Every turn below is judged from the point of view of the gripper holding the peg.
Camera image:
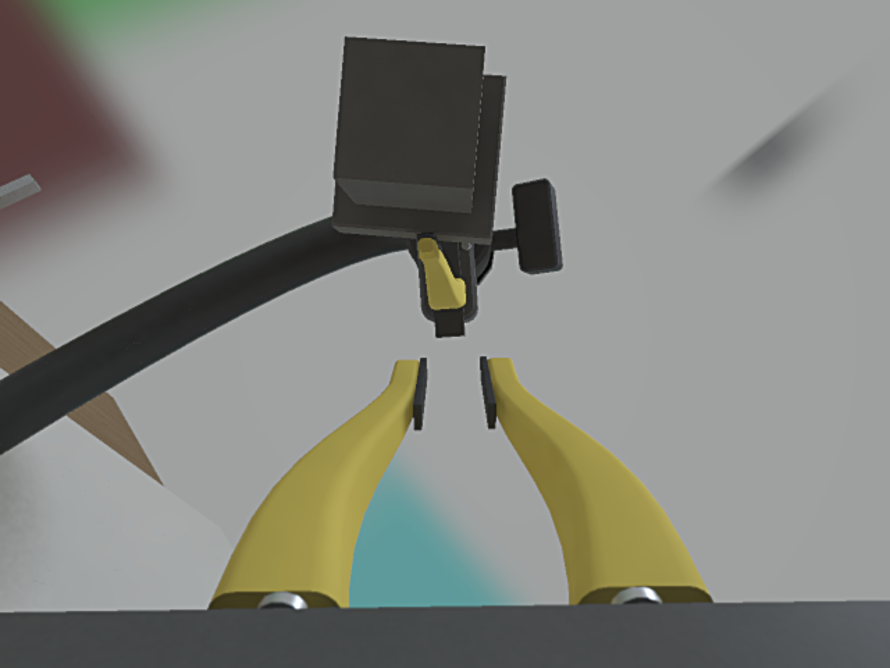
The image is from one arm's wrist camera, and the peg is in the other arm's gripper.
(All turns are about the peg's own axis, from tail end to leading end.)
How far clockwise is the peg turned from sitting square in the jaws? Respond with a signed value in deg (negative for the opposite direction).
-9
